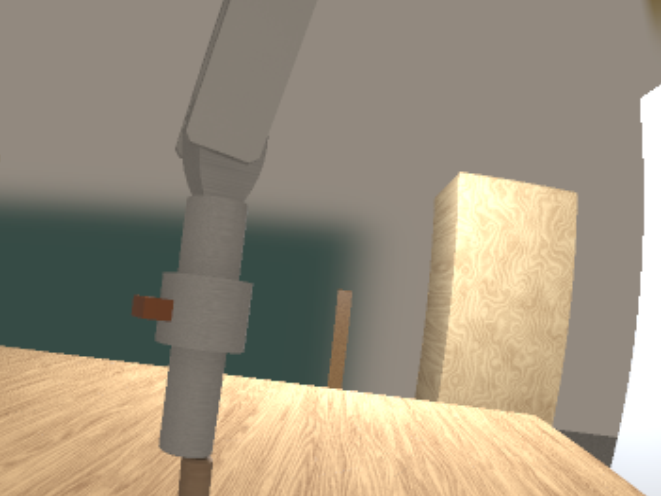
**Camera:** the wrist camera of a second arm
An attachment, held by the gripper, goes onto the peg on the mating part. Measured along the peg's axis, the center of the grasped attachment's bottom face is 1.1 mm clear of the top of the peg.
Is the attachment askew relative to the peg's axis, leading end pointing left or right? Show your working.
Leading end at (185,450)
50 mm back along its center line: (213,235)
If it were straight, that would be at (203,233)
The difference has a component of 10.5 px right
At about 4.45 px/mm, that's 10.5 / 4.45 = 2.4 mm
Its upper end leans asin(2.4 / 50) = 3° that way, so its leading end points left
Answer: left
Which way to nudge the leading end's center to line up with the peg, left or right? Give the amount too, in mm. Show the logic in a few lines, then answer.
Leading end at (185,450), peg at (197,455)
Gap along the axis ≈ 1.1 mm
Pushed straight on, it lands at (184,454)
Its miss has a component of 12.9 px left
Scale that way ≈ 4.24 px/mm
Offset = 12.9 / 4.24 = 3.0 mm
Answer: 3.0 mm right
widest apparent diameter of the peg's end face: 26 px
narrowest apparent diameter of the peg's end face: 8 px
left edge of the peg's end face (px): (184,454)
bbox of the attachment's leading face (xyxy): [158, 442, 211, 458]
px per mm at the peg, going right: 4.2
